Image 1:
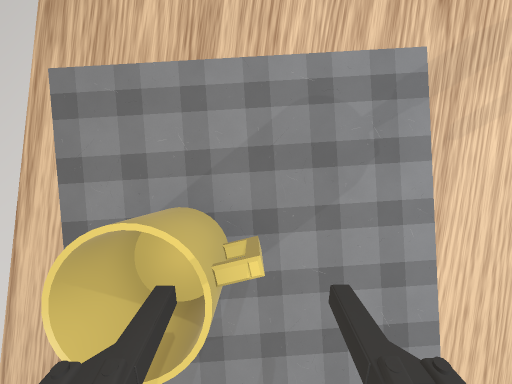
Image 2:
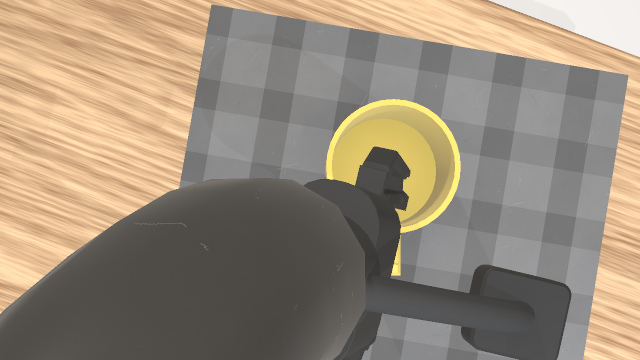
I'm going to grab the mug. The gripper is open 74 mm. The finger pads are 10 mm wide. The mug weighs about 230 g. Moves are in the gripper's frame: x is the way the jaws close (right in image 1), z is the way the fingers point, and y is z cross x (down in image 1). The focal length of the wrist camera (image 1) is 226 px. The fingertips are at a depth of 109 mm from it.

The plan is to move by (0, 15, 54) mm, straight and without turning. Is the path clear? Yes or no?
Yes
